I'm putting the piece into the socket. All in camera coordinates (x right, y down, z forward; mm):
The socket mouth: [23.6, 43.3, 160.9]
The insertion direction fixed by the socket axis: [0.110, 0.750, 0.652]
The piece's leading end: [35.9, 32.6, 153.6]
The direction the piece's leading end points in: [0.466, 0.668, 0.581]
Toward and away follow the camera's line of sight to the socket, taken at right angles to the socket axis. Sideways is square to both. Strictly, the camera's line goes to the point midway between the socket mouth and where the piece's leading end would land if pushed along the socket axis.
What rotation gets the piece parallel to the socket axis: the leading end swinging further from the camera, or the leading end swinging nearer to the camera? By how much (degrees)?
Nearer, 4°
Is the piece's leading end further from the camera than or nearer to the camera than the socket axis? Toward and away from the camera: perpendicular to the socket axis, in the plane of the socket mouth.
Further
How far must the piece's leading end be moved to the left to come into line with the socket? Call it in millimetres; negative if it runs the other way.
+13
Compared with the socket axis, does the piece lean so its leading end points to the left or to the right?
Right
